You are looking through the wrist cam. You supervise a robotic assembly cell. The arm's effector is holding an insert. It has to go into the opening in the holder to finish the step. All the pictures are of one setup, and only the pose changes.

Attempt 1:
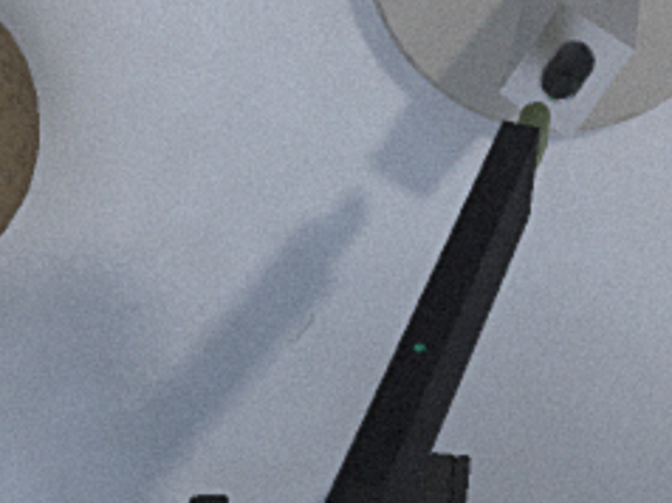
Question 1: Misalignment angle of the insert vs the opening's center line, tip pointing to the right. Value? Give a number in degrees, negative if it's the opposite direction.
7

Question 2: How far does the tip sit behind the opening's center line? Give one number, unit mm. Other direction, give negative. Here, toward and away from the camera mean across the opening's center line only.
0.7

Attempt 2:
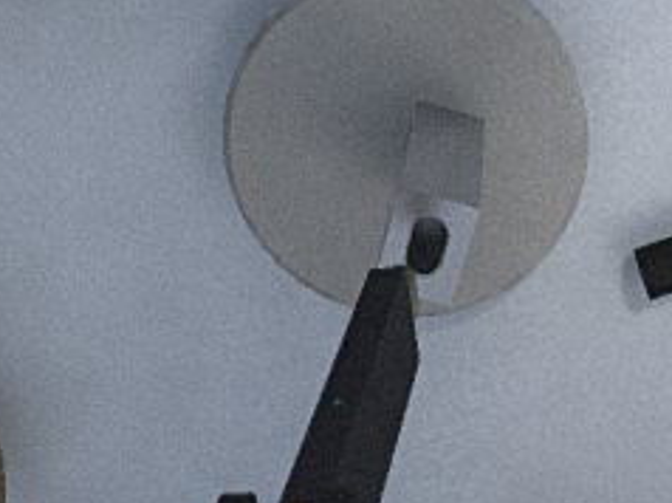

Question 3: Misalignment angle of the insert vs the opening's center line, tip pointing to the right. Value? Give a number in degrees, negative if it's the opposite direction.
3

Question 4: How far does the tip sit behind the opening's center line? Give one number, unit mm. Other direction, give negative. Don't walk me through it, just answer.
-0.2

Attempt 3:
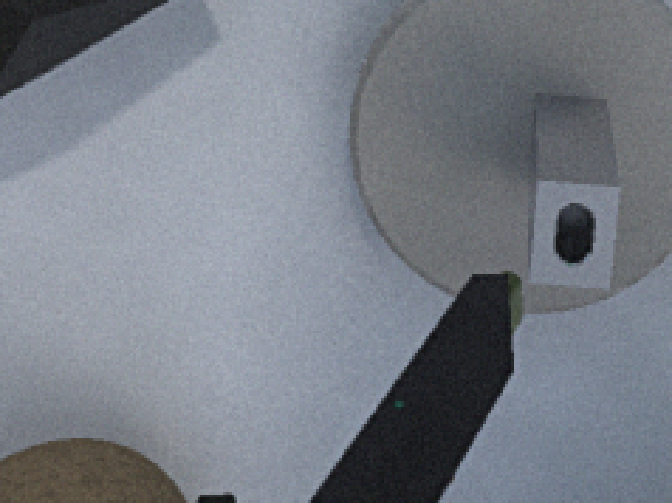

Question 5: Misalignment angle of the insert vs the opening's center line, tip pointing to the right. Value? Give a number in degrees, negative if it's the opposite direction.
12

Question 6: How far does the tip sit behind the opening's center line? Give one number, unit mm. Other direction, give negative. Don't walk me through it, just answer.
1.2

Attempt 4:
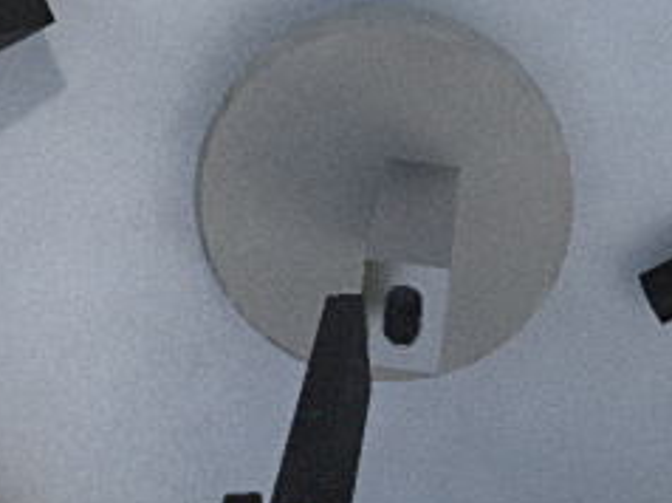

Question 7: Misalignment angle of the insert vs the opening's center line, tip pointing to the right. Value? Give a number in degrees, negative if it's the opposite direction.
0

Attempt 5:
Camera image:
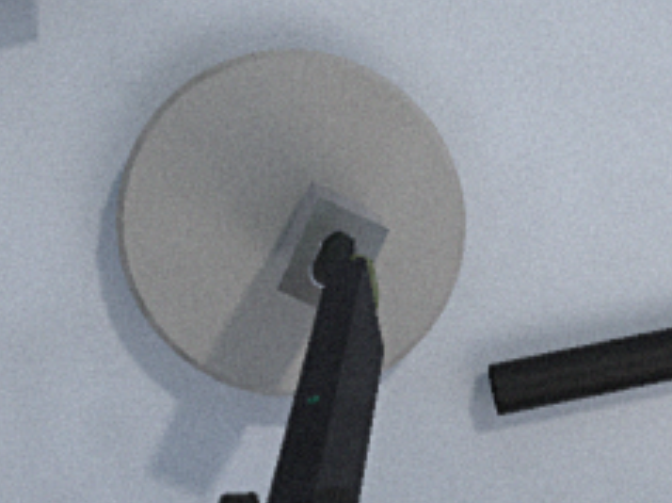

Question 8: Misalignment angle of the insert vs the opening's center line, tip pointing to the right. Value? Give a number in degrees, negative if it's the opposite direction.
7

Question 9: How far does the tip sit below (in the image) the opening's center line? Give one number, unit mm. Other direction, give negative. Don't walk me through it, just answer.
-0.4

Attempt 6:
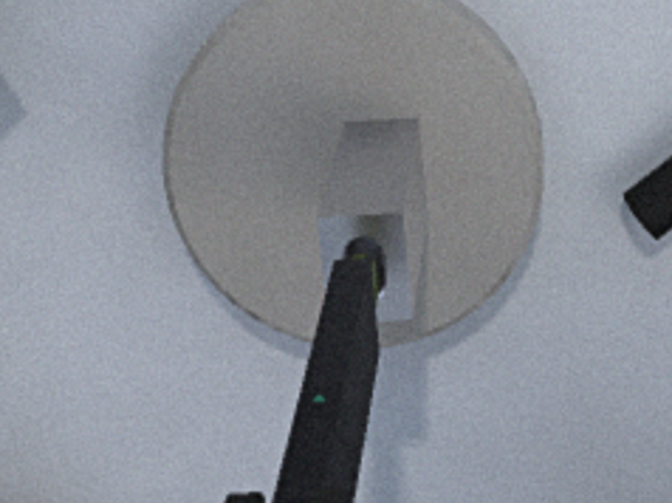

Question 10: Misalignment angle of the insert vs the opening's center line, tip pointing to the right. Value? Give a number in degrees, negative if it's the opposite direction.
0

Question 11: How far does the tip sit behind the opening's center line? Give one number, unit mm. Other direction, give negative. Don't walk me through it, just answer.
0.0

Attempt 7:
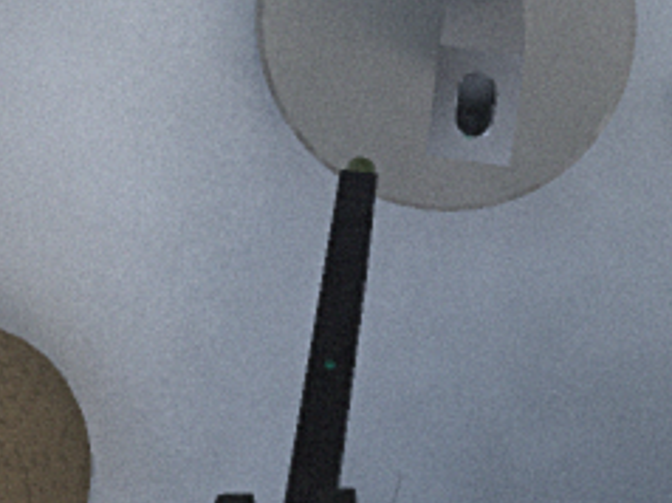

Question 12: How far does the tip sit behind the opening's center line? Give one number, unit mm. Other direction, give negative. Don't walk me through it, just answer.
5.1

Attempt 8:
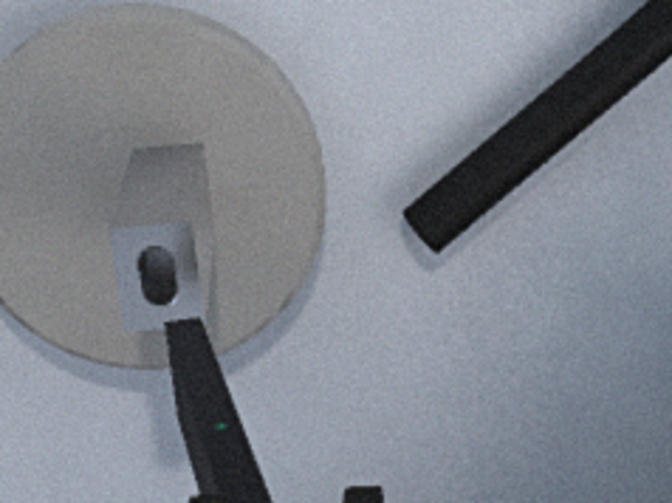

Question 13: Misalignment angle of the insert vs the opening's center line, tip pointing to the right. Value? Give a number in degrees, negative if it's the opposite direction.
-7

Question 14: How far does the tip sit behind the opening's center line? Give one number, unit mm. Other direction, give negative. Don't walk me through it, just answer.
1.9
